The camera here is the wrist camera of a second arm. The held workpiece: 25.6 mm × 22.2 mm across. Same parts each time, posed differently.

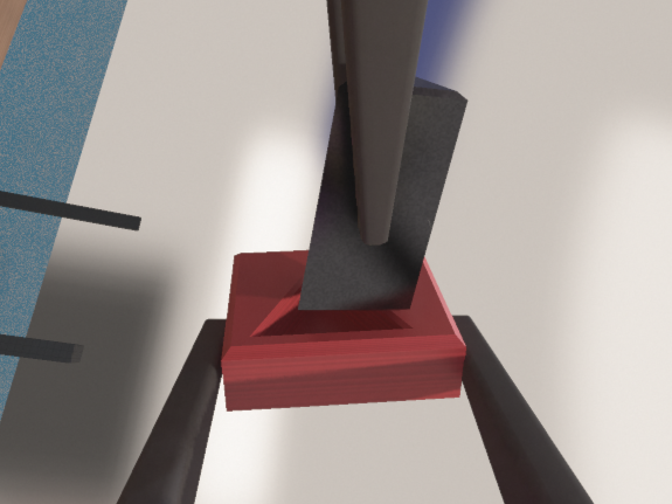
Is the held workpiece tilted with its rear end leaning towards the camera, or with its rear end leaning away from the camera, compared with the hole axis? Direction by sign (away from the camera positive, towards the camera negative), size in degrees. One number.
2
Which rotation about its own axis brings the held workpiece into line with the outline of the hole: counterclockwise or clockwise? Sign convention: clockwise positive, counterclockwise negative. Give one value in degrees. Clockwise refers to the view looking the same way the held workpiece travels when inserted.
8
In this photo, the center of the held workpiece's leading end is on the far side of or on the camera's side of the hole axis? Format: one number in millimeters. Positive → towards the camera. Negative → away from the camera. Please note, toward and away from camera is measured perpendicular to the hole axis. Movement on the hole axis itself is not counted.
-0.6
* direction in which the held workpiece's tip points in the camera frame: [-0.16, 0.91, 0.38]

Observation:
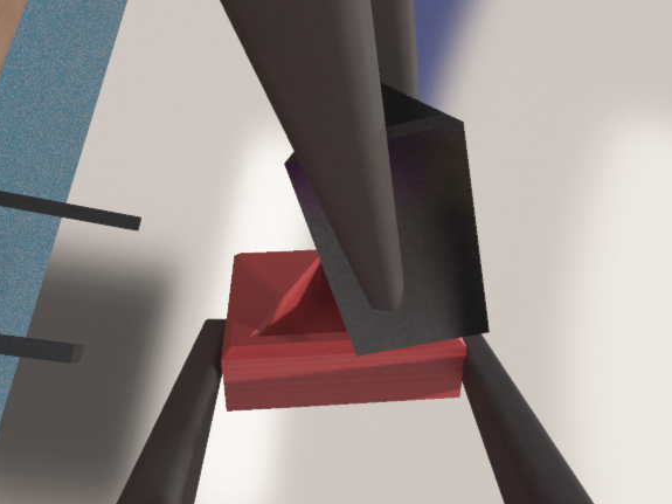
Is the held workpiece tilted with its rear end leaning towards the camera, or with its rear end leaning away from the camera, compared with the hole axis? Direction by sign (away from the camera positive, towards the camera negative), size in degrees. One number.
-15
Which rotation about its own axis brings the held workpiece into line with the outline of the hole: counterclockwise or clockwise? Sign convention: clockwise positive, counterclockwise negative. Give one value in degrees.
-4
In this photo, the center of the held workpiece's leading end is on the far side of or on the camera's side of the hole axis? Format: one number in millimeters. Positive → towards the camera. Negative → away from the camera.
10.7
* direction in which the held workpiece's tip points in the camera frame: [0.26, 0.77, 0.58]

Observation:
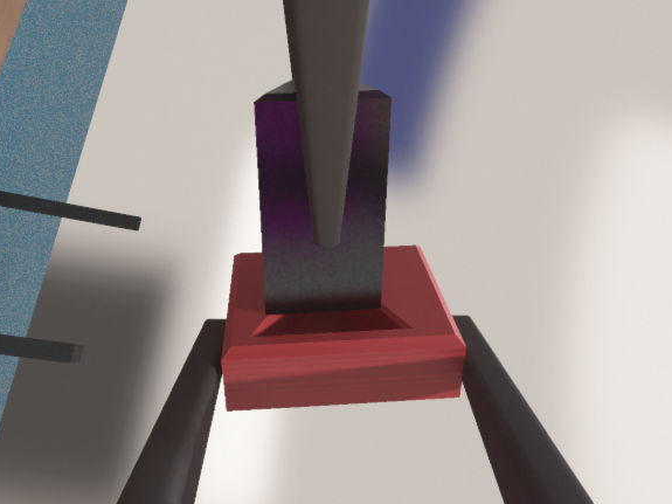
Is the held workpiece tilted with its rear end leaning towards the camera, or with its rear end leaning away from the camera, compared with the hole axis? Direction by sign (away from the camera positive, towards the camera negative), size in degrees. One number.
0
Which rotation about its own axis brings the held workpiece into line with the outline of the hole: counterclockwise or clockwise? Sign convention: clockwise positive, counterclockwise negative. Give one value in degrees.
1
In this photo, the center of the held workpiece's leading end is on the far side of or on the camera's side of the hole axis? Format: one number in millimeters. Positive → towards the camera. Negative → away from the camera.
-2.5
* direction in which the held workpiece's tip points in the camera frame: [0.01, 0.92, 0.40]

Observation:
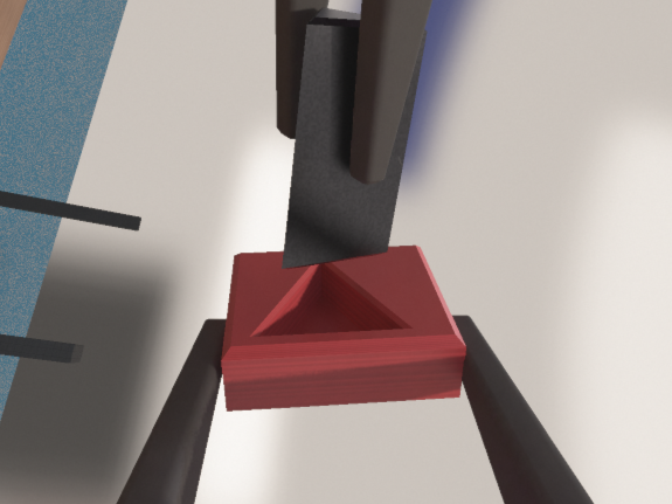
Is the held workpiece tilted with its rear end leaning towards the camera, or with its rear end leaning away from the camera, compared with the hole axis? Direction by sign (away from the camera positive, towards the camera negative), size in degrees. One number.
3
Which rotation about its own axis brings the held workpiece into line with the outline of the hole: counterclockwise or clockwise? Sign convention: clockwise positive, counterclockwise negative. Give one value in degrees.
22
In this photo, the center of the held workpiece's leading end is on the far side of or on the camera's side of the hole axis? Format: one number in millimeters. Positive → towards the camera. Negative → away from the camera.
-2.7
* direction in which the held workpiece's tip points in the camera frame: [-0.11, 0.93, 0.35]

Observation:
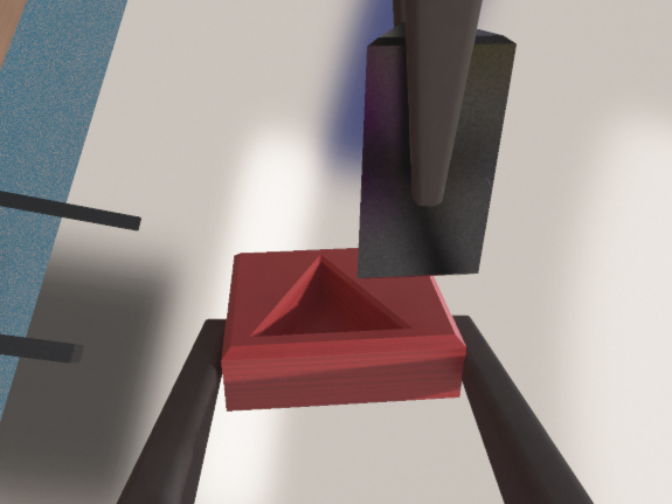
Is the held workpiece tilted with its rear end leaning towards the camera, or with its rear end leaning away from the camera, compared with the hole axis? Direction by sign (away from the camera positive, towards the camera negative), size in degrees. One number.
-3
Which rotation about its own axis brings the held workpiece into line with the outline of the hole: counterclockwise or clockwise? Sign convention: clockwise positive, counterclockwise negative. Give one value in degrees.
-1
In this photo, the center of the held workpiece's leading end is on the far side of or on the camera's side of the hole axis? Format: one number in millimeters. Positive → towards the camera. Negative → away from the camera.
-2.3
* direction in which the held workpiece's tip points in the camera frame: [0.00, 0.89, 0.45]

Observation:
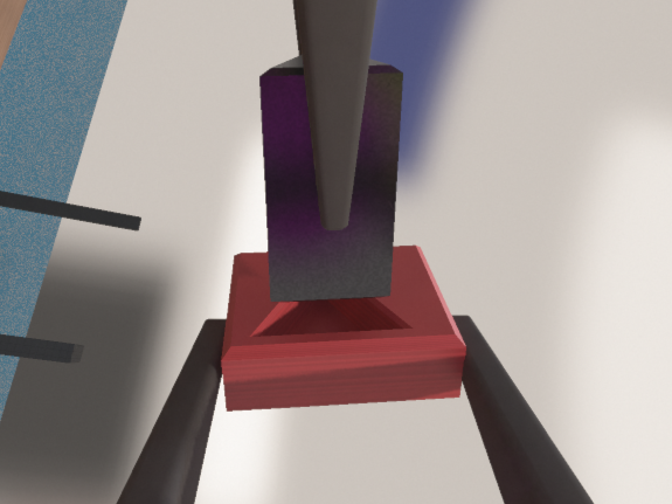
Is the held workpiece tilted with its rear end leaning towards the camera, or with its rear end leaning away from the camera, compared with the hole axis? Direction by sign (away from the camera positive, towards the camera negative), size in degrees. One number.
0
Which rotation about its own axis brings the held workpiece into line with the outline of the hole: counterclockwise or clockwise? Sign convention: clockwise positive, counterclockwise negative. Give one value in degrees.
0
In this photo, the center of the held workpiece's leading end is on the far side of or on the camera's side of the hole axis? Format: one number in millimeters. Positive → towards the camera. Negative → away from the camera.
0.0
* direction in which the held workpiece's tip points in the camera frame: [0.01, 0.92, 0.40]

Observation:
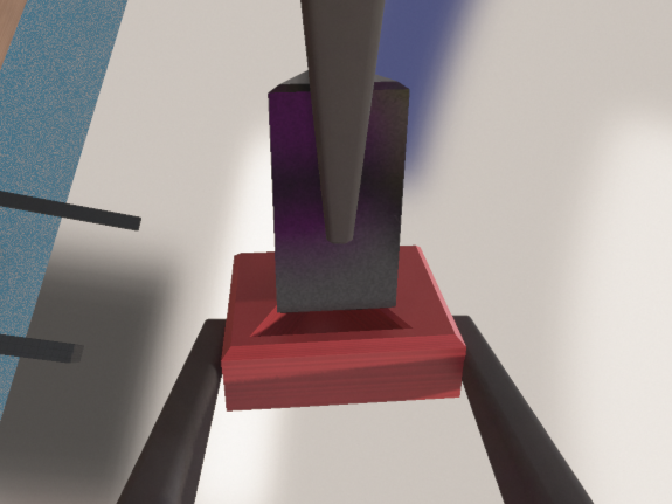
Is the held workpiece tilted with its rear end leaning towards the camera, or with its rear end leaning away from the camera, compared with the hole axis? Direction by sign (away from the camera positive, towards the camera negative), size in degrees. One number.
0
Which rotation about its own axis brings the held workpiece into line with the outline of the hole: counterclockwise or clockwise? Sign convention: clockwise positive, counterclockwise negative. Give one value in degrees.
0
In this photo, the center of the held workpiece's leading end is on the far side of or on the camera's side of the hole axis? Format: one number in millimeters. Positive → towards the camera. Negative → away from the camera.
-0.2
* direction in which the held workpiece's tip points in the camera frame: [0.01, 0.92, 0.40]

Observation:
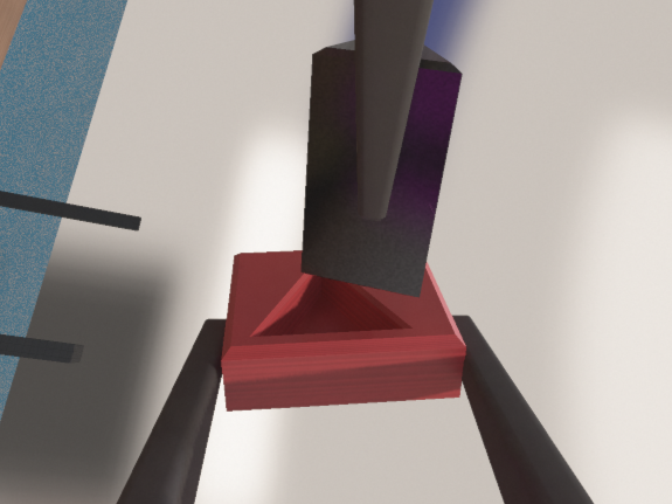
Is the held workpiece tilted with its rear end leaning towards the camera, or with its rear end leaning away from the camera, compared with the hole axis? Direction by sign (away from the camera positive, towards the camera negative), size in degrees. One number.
-5
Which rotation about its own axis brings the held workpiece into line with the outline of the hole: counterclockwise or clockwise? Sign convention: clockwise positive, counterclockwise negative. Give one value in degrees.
-18
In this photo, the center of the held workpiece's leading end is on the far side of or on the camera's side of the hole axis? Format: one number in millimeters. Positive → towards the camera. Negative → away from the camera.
-1.3
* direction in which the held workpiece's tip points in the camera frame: [-0.05, 0.88, 0.48]
